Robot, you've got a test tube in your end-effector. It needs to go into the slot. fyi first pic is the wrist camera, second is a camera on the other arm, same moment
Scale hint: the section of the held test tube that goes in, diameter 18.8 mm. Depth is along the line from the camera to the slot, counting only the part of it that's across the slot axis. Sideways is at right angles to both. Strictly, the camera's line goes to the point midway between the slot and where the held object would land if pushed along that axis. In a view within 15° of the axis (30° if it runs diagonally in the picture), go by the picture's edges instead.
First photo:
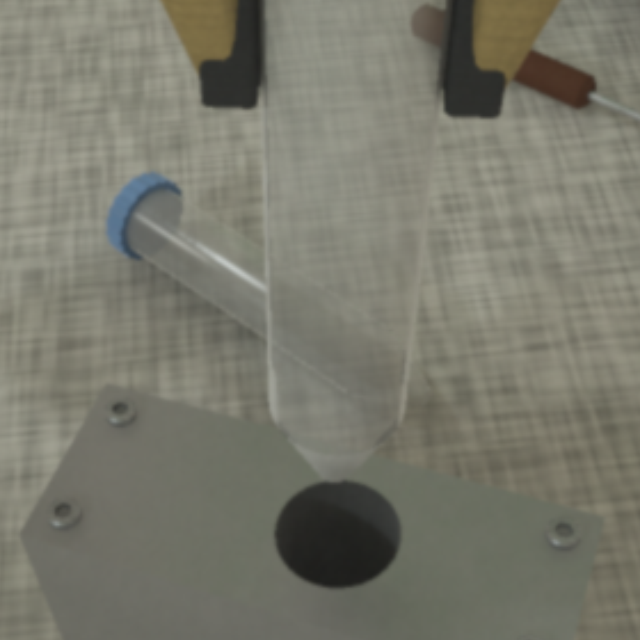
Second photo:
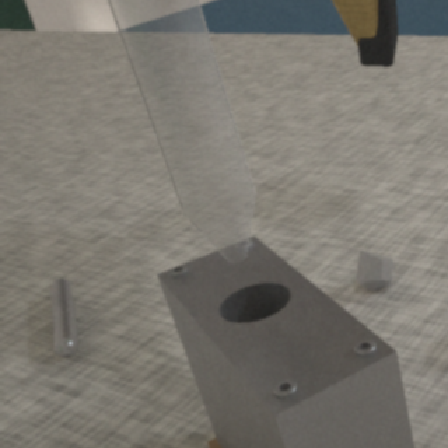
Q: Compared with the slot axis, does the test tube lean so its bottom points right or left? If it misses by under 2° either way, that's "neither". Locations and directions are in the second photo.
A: neither
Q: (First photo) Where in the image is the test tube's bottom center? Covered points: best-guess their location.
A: x=334, y=469
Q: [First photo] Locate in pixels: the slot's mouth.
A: x=337, y=532
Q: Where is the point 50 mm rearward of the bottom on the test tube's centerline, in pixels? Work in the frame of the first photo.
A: x=345, y=225
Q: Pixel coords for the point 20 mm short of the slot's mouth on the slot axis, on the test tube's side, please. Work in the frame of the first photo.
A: x=335, y=459
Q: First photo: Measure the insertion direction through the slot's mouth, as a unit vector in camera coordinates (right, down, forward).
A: [0.04, 0.61, 0.79]
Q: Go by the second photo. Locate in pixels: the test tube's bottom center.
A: x=237, y=258
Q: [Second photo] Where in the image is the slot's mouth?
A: x=255, y=302
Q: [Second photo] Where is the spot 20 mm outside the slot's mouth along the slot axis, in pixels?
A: x=237, y=240
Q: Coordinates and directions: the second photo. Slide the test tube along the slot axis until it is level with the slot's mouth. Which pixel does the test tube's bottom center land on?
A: x=251, y=305
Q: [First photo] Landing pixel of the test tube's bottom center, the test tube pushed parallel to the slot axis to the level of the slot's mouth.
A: x=335, y=523
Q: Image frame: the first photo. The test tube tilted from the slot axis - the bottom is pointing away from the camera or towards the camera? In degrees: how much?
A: 0°
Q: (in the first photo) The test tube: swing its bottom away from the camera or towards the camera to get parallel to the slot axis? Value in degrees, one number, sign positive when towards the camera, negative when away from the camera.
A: 0
